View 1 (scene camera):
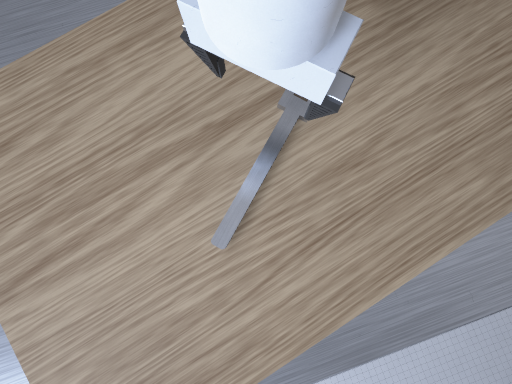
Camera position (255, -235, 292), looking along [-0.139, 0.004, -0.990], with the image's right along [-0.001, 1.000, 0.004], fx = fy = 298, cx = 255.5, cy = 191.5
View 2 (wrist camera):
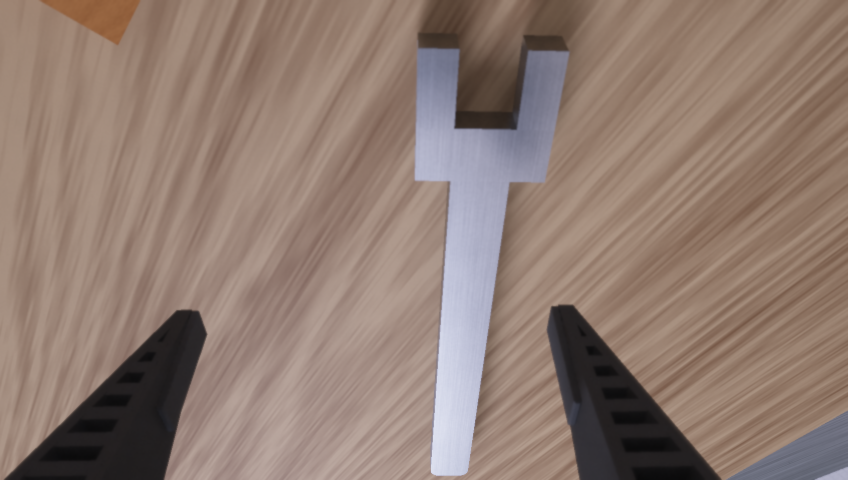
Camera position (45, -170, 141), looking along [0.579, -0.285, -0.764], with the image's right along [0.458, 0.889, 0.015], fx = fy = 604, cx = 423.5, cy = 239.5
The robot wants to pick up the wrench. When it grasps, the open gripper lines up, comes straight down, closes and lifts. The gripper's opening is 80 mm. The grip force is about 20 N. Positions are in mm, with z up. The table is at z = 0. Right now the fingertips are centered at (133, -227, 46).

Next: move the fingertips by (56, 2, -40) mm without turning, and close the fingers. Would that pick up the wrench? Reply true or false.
true

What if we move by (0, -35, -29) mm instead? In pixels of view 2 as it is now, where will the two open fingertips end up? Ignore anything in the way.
(134, 285) and (415, 282)

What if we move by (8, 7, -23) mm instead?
(267, 267) and (568, 264)
